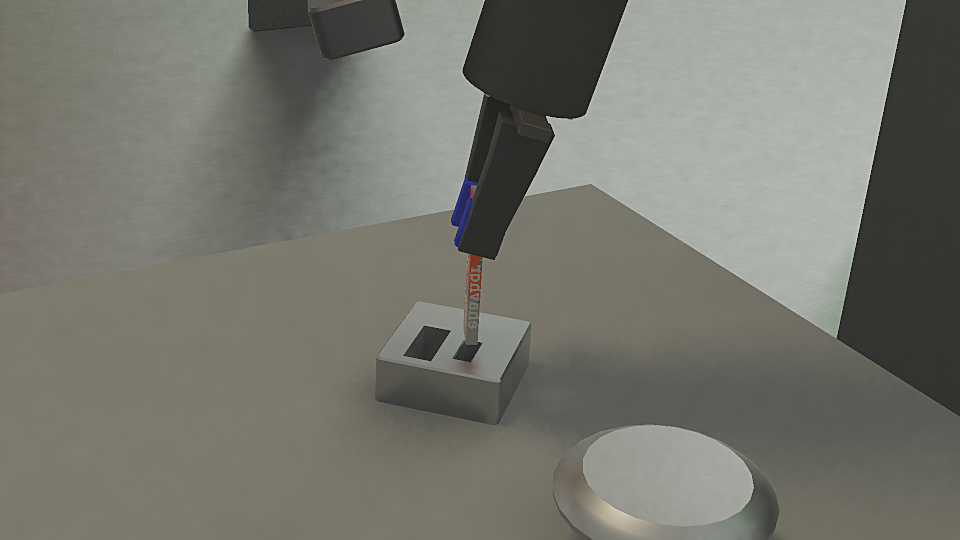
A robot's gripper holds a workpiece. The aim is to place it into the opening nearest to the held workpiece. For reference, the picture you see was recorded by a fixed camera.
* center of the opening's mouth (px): (467, 350)
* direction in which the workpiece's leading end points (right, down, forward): [-0.05, 0.89, 0.45]
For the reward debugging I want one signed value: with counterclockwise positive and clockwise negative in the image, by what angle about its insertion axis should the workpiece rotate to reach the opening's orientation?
-21°
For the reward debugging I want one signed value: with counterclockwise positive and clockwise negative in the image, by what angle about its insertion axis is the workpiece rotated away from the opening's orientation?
21°
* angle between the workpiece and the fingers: 15°
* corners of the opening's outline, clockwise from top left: (464, 340), (481, 343), (470, 361), (453, 358)
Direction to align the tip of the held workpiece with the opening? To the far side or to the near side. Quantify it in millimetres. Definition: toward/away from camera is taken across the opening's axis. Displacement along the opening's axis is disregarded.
near side, 4 mm
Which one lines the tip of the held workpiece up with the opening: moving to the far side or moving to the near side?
near side
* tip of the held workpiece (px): (470, 336)
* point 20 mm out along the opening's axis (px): (469, 314)
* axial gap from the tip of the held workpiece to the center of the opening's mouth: 6 mm
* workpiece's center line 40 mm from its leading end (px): (474, 263)
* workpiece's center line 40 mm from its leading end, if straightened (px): (474, 263)
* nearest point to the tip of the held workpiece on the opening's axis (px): (468, 340)
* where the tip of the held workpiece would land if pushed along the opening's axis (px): (469, 346)
